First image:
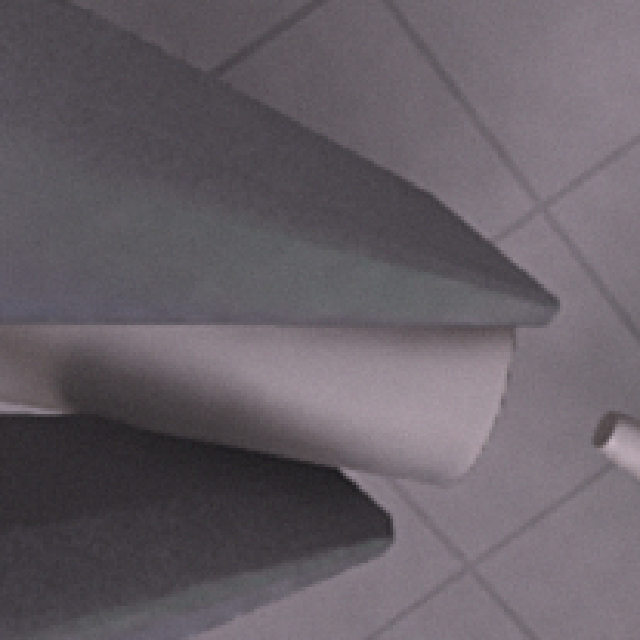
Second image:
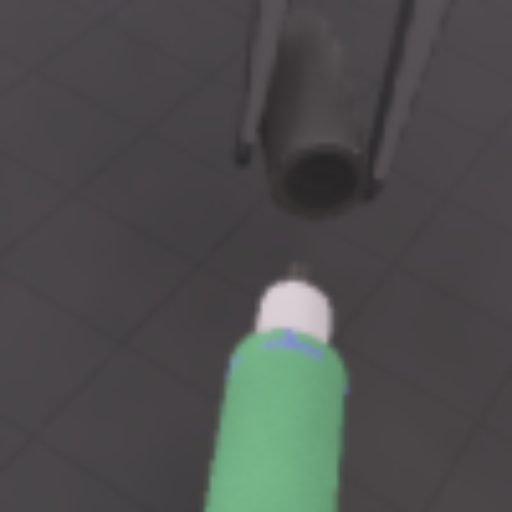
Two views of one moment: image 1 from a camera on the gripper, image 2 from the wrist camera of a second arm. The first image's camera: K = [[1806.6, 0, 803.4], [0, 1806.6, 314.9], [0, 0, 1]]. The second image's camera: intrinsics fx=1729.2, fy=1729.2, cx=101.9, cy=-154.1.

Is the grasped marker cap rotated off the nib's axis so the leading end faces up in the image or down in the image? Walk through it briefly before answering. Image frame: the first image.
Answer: Leading end at [469, 378]
10 mm back along its center line: [319, 344]
If it were straight, that would be at [335, 307]
The difference has a component of 39.5 px down in the image
At about 16.31 px/mm, that's 39.5 / 16.31 = 2.4 mm
Its tail end leans asin(2.4 / 10) = 14° that way, so its leading end points up in the image
Final answer: up
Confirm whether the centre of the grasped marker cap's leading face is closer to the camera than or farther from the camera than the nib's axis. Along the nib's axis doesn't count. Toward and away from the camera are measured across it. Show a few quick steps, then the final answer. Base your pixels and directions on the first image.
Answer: The first image: leading end at [469, 378], nib at [605, 429]
The second image: leading end at [321, 182], nib at [300, 272]
Let g be the gap along the axis, d the offset away from the first image's camera, and s the offset downward in the first image
s ≈ 1.2 mm
In the first image it looks 9.3 mm out along the axis: 0.89 g + 0.45 d = 9.3
In the second image it looks 12.5 mm out along the axis: 0.62 g - 0.71 d + 0.34 s = 12.5
Solving: g = 13.2 mm, d = -5.5 mm
Final answer: closer
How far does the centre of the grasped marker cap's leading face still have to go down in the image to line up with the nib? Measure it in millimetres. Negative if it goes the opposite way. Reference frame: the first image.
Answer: -1.2
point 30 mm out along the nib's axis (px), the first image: [226, 227]
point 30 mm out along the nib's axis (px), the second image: [316, 145]
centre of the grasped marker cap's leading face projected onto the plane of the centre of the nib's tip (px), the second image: [314, 240]
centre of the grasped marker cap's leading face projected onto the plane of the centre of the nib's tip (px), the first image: [629, 462]
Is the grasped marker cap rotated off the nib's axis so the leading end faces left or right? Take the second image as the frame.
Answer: right
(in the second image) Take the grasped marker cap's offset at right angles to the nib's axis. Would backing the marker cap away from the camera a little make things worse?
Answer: No
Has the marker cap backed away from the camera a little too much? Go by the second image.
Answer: No
